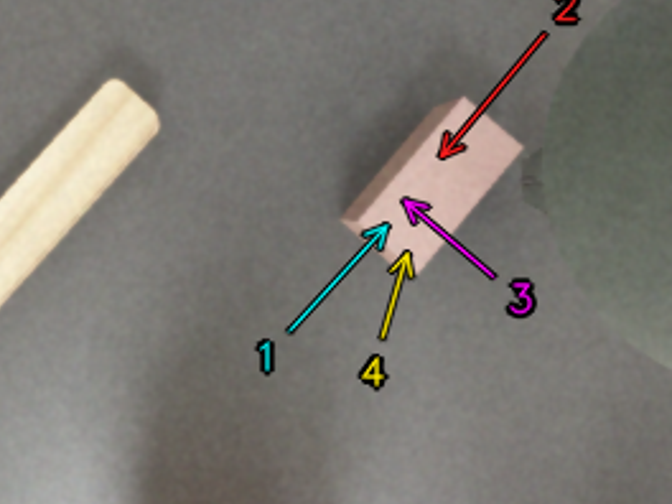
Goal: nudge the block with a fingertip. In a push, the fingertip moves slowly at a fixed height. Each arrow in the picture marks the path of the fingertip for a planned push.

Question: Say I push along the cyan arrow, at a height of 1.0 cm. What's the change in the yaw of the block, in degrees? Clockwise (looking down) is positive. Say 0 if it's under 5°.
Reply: 0
